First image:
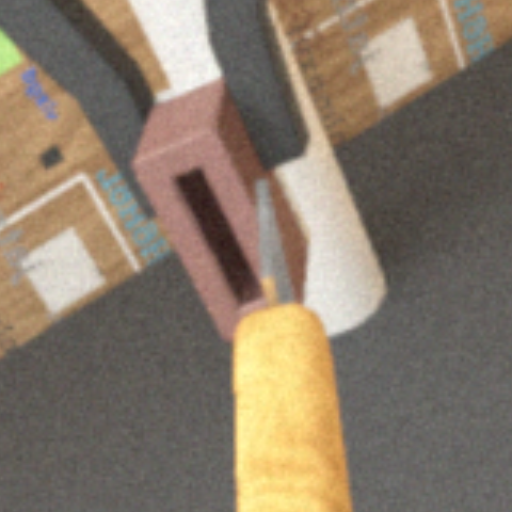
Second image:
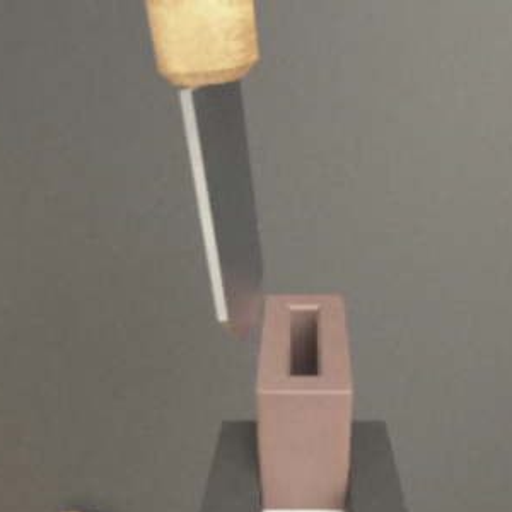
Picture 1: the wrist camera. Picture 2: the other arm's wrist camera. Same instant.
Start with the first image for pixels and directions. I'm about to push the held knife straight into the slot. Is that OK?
Not yet. Swing the held knife's rear end 5 degrees left, pivoting on its tip. Twist it 12 degrees counterclockwise, as seen from its rear end. Shift the held knife 8.9 mm left and 6.0 mm away from the camera. Then slide it straight in.
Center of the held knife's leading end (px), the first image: [274, 224]
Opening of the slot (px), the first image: [221, 241]
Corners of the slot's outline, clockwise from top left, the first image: [173, 180], [200, 169], [265, 299], [240, 309]
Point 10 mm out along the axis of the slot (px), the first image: [216, 266]
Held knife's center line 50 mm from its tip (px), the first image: [285, 365]
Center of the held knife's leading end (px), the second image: [248, 332]
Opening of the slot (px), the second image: [303, 337]
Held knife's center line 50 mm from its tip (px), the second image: [205, 36]
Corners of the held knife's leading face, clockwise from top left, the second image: [253, 321], [257, 321], [242, 344], [238, 344]
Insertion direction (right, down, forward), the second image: [0.00, 0.81, 0.59]
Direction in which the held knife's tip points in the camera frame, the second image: [0.09, 0.82, 0.56]
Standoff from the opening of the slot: 1.0 mm
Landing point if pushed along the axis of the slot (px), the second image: [248, 336]
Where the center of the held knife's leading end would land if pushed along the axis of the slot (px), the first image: [274, 221]

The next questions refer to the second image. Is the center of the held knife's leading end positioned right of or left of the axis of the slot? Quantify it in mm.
Left, 10.8 mm

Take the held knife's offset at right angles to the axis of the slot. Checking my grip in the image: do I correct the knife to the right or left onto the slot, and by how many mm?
Right, 10.8 mm

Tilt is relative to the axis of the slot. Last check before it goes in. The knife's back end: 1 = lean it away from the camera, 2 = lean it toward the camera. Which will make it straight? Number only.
2

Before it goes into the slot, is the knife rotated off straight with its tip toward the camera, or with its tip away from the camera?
It's rotated with its tip toward the camera.
